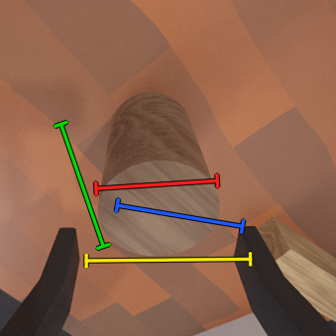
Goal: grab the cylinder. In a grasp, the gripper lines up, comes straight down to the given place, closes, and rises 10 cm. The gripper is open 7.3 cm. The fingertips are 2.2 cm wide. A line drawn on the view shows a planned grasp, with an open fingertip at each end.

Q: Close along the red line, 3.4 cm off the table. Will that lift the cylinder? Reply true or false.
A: true
